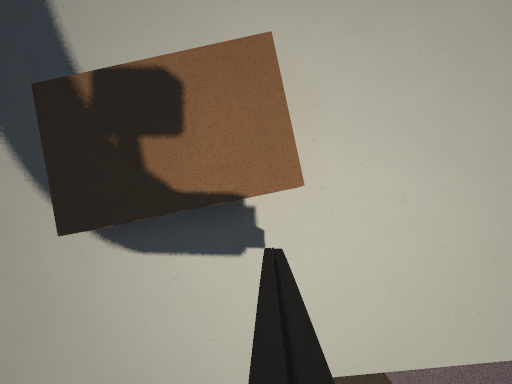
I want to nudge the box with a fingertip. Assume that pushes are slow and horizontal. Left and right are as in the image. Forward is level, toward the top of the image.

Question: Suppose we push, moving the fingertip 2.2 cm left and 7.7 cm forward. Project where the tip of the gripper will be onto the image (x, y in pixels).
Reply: (243, 154)

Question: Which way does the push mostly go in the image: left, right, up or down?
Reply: up

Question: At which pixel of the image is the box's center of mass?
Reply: (173, 139)

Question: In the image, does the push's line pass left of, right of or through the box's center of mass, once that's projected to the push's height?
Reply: Right of it

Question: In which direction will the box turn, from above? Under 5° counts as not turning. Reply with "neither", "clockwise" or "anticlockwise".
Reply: anticlockwise

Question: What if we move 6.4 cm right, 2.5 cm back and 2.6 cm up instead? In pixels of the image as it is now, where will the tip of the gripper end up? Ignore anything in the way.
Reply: (379, 308)

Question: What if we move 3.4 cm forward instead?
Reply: (273, 211)
